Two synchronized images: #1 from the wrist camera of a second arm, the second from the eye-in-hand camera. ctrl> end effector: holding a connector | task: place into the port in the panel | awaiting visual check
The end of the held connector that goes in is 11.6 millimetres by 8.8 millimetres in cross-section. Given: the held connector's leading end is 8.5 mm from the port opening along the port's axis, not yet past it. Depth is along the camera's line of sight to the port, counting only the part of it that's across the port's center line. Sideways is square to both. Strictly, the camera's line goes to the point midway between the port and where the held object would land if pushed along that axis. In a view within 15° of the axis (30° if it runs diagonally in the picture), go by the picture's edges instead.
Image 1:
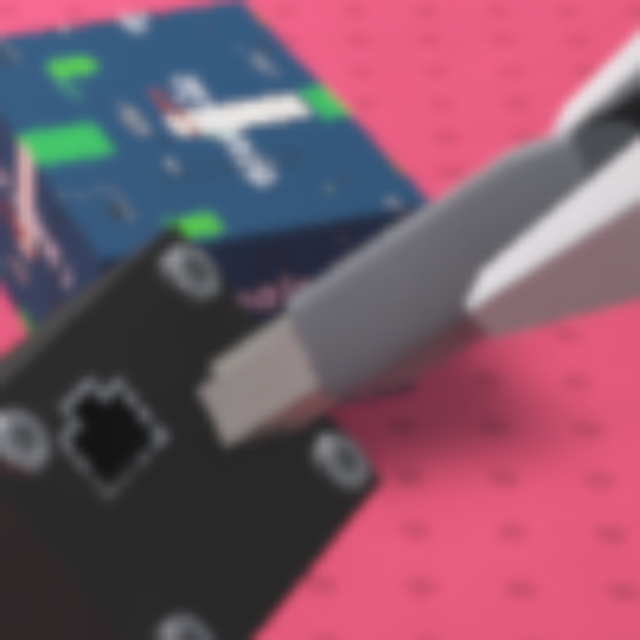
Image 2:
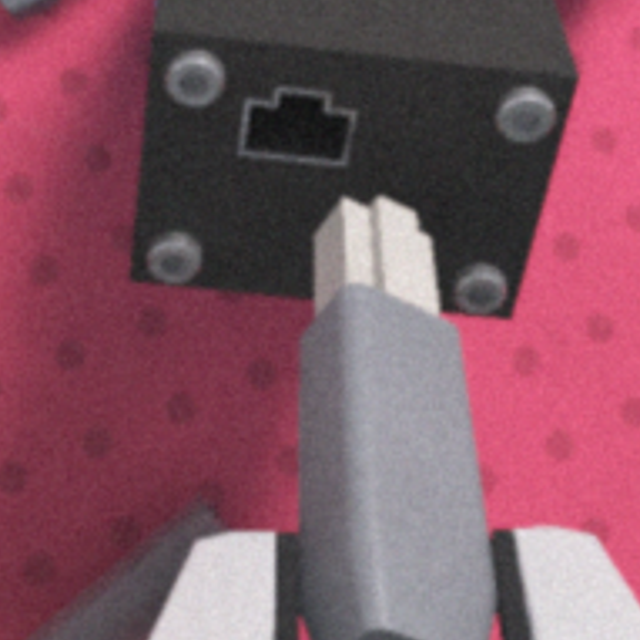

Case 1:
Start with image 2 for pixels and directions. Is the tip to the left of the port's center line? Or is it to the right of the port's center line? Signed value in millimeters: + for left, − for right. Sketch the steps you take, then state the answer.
Tip at [371, 235], port at [296, 133]
Gap along the axis ≈ 8.5 mm
Pushed straight in, it lands at [368, 186]
Its miss has a component of 69.6 px right
Scale that way ≈ 8.3 px/mm
Offset = 69.6 / 8.3 = 8.4 mm
=> -8.4
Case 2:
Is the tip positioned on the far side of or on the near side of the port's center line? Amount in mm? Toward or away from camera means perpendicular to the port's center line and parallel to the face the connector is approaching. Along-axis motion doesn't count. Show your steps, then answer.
Image 2: tip at [371, 235], port at [296, 133]
Image 1: tip at [247, 409], port at [113, 439]
Let g be the gap along the axis, d the offset away from image 2's camera, and s the offset to the right in image 2
s ≈ 8.4 mm
In image 2 it looks 11.5 mm out along the axis: 0.61 g + 0.79 d - 0.04 s = 11.5
In image 1 it looks 5.4 mm across the axis (down is positive): 0.95 d - 0.3 s = 5.4
Solving: g = 8.6 mm, d = 8.3 mm
=> 8.3 mm to the far side
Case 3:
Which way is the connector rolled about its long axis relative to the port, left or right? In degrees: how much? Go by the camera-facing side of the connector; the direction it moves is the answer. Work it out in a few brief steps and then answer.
Across its tip, its midline runs from [328, 215] to [414, 254]
Matched to the port, that would run from [322, 229] to [421, 240]
So it's rolled about 22° right
=> 22° right
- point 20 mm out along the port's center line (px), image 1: [239, 353]
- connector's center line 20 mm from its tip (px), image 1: [381, 322]
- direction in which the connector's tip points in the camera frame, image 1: [-0.55, 0.34, 0.76]
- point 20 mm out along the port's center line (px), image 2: [296, 252]
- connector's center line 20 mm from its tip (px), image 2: [381, 372]
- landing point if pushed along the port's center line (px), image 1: [194, 444]
